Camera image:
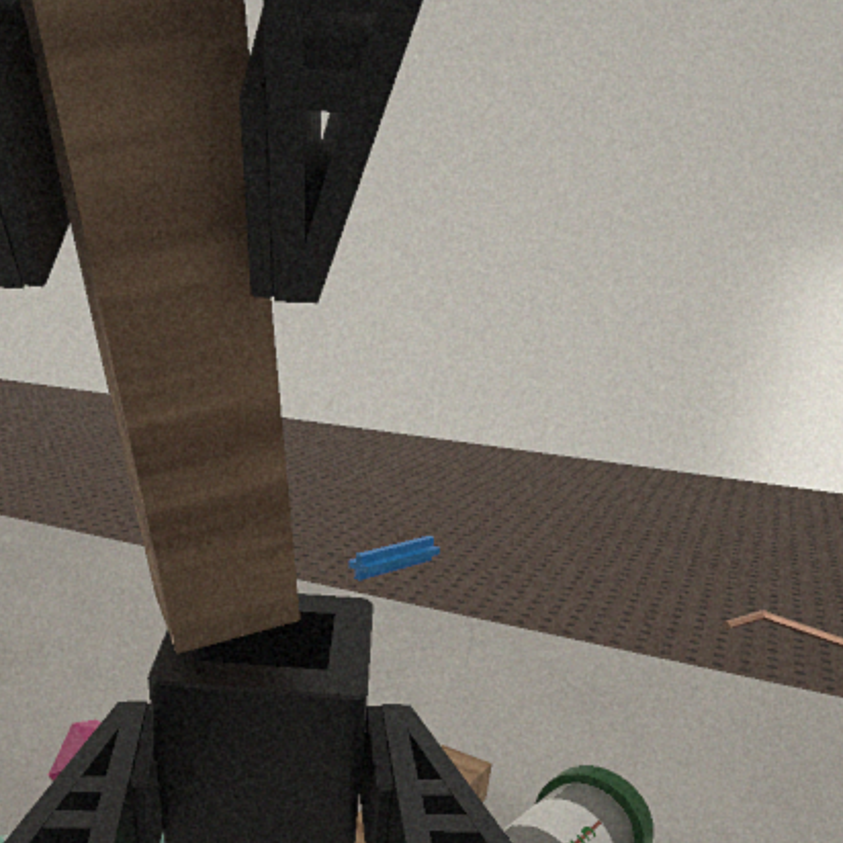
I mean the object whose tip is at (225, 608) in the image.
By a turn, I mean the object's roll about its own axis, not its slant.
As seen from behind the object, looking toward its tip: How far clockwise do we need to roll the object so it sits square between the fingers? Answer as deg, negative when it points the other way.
24

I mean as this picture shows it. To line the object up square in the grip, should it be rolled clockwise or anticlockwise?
clockwise
